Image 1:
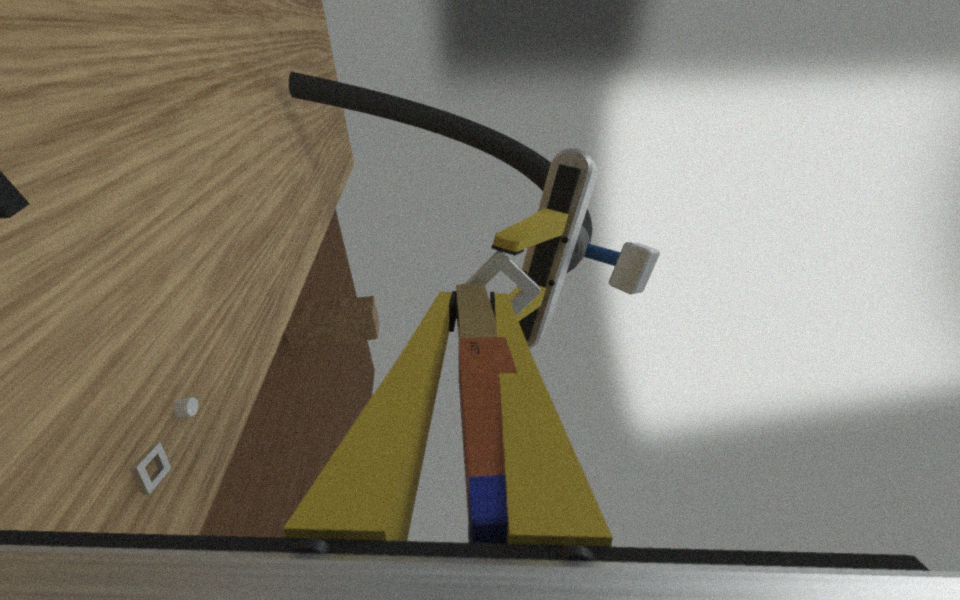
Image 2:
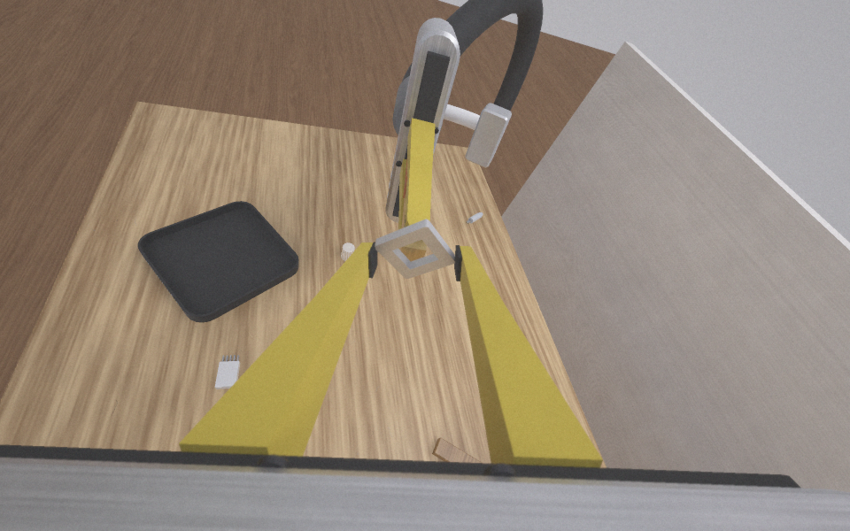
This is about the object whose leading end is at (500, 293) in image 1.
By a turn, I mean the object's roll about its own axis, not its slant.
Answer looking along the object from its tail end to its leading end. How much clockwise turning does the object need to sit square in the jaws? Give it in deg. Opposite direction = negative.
31
